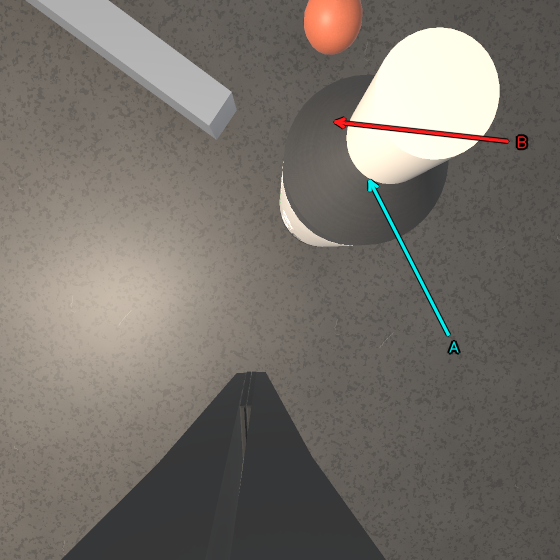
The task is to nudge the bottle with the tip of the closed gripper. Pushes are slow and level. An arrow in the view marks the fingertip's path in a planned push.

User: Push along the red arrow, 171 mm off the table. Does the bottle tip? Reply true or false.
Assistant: true
